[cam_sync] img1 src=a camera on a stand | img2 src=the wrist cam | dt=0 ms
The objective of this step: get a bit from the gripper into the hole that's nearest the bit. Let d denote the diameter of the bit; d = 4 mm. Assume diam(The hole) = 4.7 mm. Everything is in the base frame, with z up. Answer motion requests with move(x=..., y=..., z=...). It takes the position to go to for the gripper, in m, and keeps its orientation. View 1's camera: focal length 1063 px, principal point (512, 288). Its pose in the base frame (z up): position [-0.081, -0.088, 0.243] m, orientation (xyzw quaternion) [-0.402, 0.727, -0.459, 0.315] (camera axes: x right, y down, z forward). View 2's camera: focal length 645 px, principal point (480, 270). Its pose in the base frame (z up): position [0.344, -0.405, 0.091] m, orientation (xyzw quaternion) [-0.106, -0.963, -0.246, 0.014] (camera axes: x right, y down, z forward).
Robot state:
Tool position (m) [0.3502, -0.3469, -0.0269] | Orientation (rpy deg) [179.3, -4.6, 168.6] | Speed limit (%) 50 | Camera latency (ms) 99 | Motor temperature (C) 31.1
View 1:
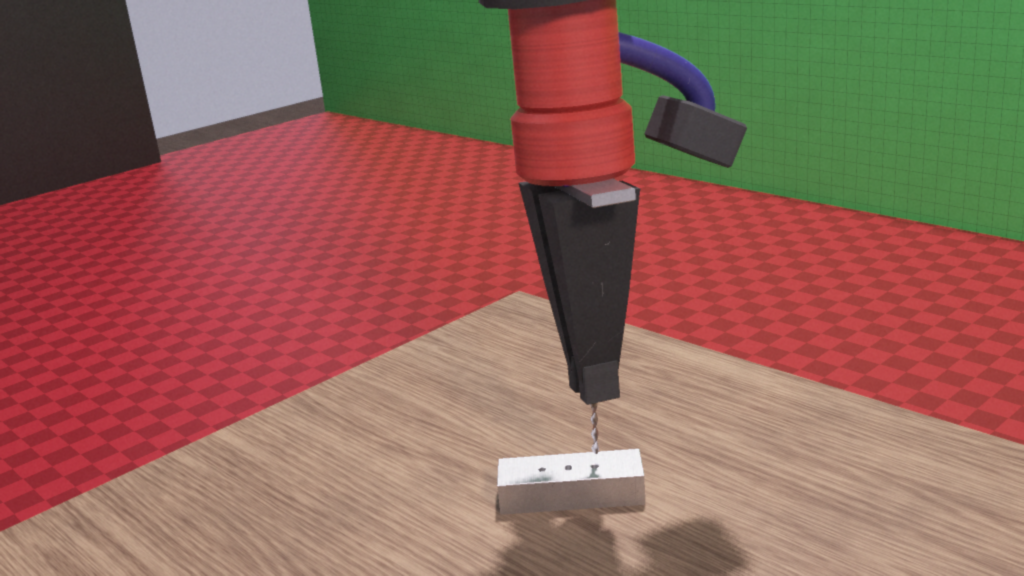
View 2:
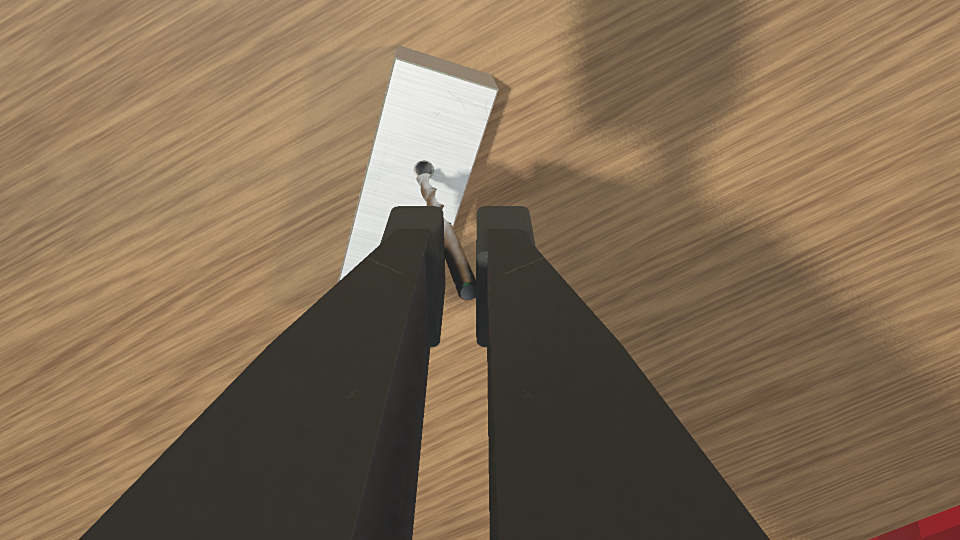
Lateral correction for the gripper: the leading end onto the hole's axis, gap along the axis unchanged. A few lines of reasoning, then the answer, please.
Now at [0.3502, -0.3469, -0.0269]
Move by [0.0001, 0.0010, 0.0000]
x: 0.3502 + 0.0001 = 0.3503
y: -0.3469 + 0.0010 = -0.3459
z: -0.0269 + 0.0000 = -0.0269
So: move(x=0.3503, y=-0.3459, z=-0.0269)
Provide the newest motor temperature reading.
31.1 C
